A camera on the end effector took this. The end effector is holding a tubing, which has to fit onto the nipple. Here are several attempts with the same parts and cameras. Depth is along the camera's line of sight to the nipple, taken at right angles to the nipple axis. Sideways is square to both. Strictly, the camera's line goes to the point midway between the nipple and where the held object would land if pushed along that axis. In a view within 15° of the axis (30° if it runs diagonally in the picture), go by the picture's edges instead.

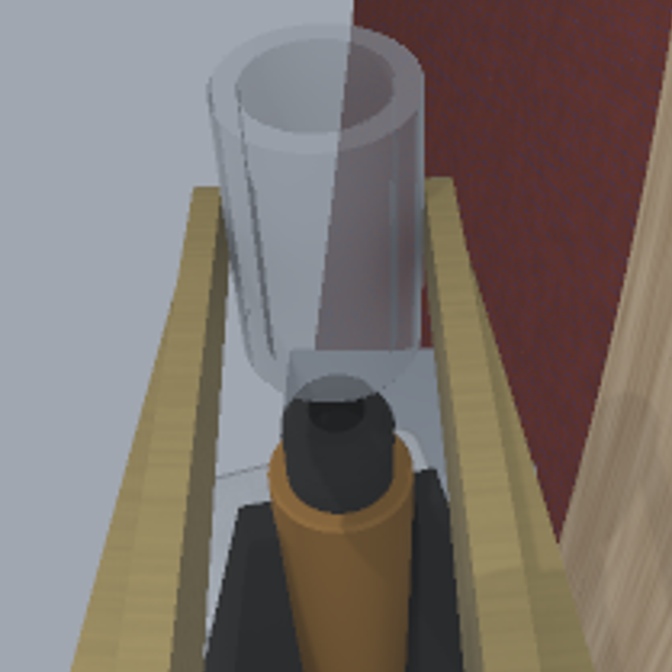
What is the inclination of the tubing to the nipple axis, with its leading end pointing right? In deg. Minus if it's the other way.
0
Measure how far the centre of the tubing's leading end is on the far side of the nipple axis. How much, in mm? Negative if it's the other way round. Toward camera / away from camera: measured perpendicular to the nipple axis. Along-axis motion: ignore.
0
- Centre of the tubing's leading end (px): (331, 333)
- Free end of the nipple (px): (336, 409)
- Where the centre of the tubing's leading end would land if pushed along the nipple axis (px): (336, 409)

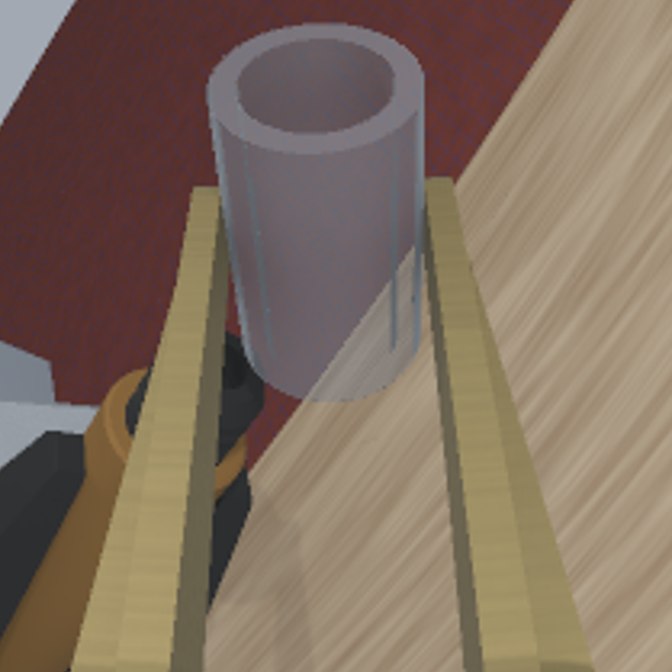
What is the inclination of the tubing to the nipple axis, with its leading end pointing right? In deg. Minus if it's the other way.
25
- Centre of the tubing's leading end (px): (331, 333)
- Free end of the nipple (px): (221, 364)
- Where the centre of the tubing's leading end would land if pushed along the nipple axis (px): (288, 390)

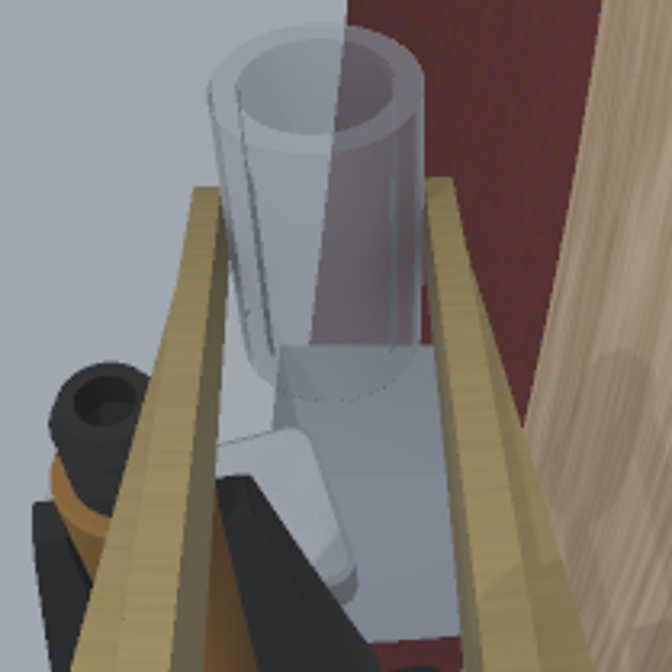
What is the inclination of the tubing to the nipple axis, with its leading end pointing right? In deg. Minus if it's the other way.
0
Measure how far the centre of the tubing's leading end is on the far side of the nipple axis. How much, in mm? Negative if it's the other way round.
4
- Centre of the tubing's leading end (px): (331, 333)
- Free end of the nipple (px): (105, 400)
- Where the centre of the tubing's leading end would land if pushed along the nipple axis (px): (331, 334)

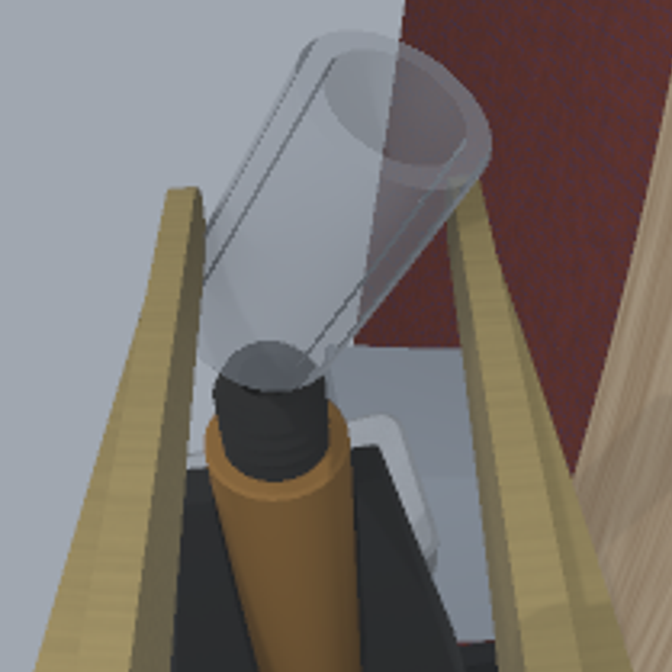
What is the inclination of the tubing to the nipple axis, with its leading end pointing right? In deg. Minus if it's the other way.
-25
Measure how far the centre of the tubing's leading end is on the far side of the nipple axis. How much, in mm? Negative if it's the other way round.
-2
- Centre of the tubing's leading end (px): (256, 316)
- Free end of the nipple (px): (267, 374)
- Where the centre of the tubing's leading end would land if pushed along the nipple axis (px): (266, 385)

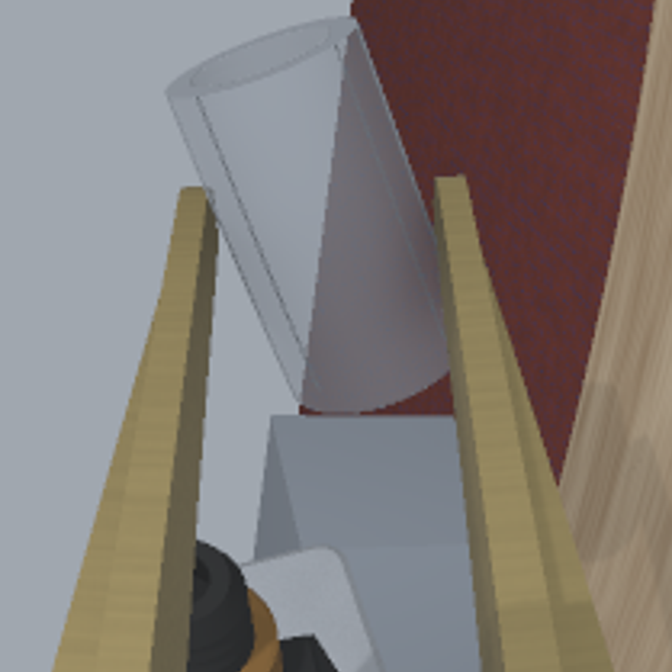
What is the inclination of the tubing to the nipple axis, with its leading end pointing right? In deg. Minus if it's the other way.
16
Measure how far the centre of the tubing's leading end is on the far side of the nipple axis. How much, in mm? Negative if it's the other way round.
17
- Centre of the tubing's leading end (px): (379, 359)
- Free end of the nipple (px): (176, 579)
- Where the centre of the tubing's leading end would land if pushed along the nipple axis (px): (378, 437)

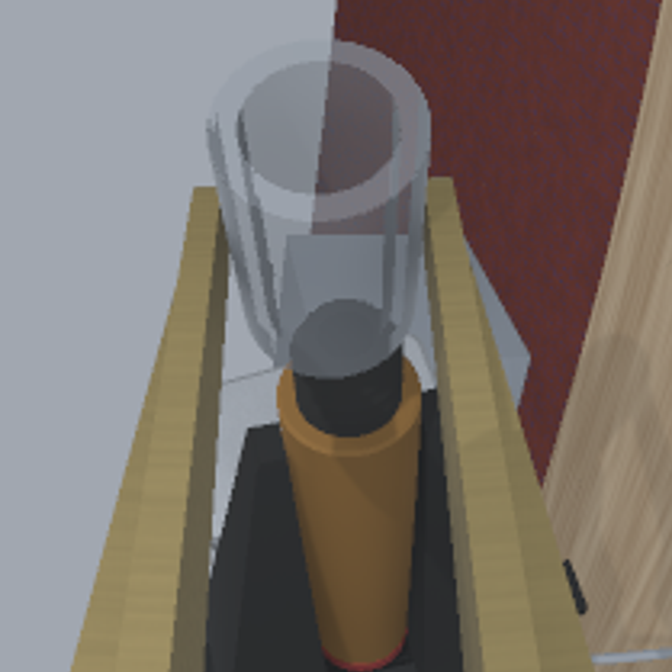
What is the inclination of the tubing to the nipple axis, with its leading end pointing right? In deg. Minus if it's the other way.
0
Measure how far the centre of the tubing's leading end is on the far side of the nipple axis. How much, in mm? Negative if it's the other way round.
0
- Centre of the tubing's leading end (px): (329, 300)
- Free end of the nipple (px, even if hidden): (345, 334)
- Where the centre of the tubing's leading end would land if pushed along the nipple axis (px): (332, 338)
